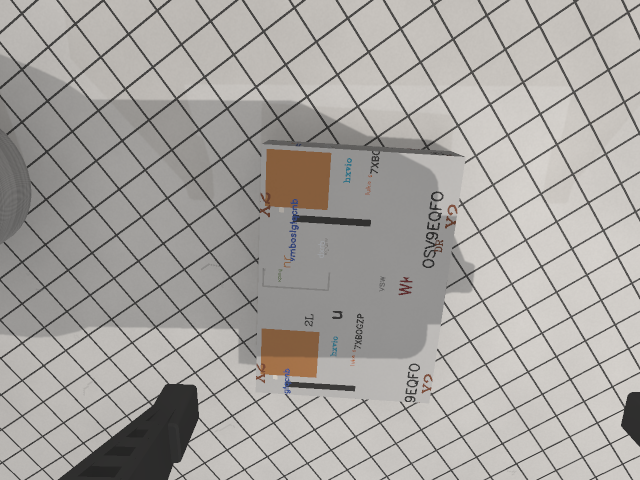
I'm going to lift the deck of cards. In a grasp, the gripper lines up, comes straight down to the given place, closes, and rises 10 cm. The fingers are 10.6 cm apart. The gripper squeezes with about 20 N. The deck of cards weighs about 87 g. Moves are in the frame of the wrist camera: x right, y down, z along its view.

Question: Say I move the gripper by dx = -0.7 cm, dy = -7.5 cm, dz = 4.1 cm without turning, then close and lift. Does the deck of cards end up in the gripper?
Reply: No

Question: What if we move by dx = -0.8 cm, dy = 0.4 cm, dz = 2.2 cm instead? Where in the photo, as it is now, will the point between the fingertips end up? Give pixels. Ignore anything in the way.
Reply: [368, 391]

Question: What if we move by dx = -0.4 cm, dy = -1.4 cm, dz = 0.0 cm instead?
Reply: [391, 348]

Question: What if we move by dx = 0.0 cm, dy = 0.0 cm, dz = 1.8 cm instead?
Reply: [397, 383]
